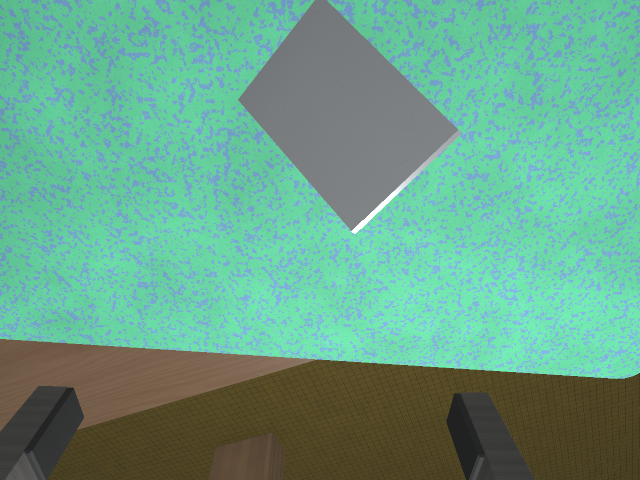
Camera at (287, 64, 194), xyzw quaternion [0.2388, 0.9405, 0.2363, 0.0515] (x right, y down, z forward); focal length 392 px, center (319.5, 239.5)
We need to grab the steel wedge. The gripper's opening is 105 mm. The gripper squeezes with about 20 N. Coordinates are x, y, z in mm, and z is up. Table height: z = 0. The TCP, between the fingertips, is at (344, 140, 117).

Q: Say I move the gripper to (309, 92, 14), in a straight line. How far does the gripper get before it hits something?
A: About 94 mm

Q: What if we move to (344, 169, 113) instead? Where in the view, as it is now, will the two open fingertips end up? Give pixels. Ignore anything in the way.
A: (152, 445) and (475, 448)

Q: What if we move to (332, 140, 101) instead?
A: (134, 346) and (467, 352)
